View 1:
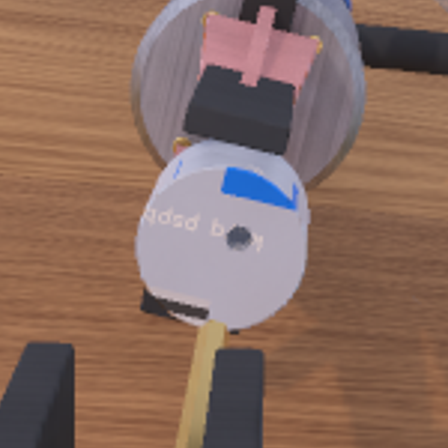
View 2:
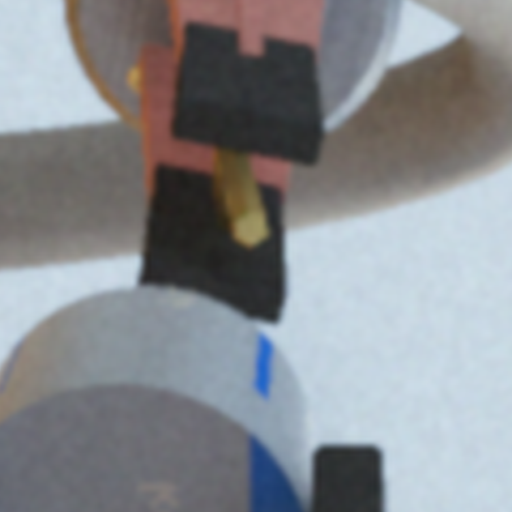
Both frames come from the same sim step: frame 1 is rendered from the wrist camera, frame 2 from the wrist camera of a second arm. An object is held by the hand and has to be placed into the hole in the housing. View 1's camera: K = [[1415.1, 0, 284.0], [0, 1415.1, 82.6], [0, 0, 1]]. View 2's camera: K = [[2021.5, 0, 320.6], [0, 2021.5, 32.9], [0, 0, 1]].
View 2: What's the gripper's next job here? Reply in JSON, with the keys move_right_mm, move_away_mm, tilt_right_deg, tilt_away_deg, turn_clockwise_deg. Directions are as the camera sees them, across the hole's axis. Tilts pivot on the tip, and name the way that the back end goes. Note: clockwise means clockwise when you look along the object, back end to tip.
{"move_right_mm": -4.2, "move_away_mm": -0.4, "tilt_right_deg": 7, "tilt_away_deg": 0, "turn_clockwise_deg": -3}
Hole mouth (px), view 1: (238, 238)
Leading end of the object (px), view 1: (214, 332)
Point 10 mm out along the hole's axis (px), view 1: (235, 257)
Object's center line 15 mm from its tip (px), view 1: (204, 391)
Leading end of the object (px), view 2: (249, 228)
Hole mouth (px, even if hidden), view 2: (178, 416)
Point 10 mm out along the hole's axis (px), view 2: (186, 372)
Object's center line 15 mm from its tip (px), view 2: (239, 187)
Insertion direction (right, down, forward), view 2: [-0.01, 0.23, -0.97]
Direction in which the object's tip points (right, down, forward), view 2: [0.11, 0.24, -0.96]
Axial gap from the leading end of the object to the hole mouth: 5.42 cm
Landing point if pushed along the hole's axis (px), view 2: (225, 427)
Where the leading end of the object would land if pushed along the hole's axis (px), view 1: (238, 214)
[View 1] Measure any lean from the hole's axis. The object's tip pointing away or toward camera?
toward
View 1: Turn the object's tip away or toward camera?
away
